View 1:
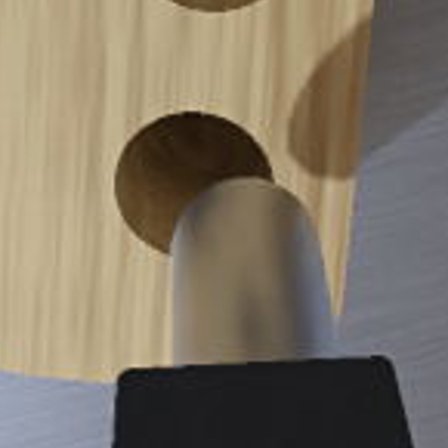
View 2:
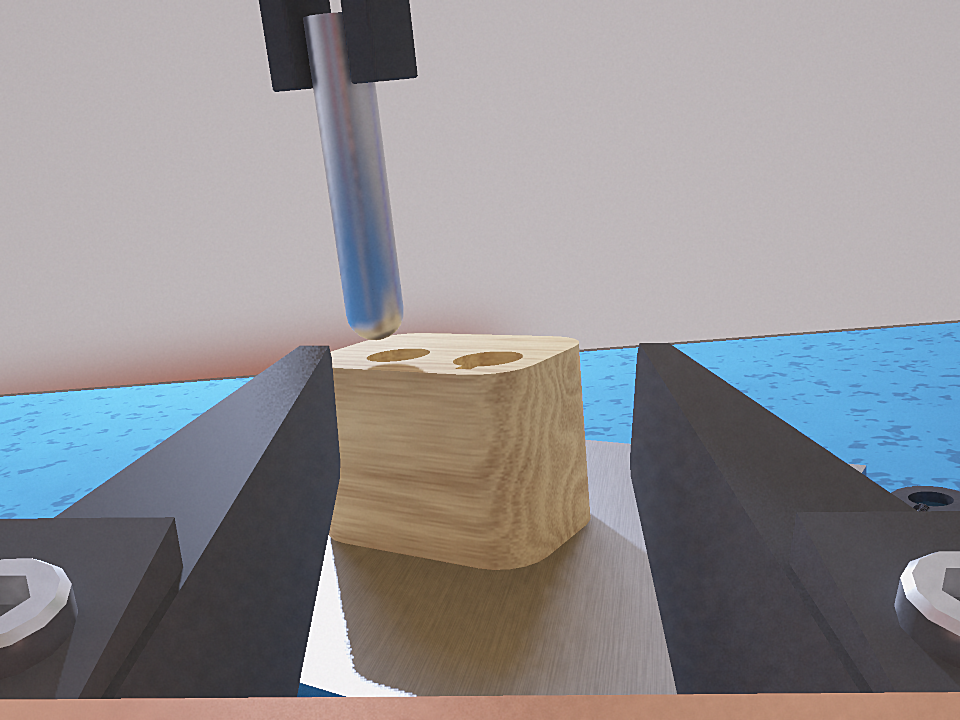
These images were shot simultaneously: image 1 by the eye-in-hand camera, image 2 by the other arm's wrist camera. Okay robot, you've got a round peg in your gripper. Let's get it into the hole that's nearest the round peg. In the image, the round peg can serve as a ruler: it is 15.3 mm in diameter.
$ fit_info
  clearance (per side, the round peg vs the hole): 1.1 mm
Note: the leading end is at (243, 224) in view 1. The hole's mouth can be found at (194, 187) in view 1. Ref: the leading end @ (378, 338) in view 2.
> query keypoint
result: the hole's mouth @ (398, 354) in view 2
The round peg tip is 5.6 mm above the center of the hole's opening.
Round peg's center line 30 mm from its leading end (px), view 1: (254, 345)
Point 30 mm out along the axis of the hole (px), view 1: (168, 309)
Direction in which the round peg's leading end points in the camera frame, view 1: [-0.05, -0.33, 0.94]
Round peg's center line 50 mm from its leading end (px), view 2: (352, 147)
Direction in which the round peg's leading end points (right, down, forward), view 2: [0.10, 0.95, 0.30]
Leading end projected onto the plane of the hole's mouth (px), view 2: (380, 359)
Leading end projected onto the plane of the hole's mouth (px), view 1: (246, 204)

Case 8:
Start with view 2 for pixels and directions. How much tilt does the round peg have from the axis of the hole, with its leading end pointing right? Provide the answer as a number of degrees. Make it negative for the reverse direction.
1.3

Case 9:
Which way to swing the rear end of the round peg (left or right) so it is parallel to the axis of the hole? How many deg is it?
Right, 1.3 degrees

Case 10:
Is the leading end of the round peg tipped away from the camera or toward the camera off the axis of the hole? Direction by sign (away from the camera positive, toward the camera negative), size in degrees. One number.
5.5

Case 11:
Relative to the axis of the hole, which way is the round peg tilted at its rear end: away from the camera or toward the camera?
Toward

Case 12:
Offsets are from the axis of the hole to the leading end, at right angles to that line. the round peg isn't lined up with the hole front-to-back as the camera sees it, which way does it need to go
back, away from the camera

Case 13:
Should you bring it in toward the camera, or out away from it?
Out away from it

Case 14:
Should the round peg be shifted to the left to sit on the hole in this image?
No

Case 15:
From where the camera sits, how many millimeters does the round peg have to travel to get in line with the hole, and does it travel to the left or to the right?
4.8 mm, to the right

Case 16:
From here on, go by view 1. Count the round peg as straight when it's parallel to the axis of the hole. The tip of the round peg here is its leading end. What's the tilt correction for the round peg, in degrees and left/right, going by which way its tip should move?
4.8° right

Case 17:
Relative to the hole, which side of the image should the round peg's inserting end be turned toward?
Right
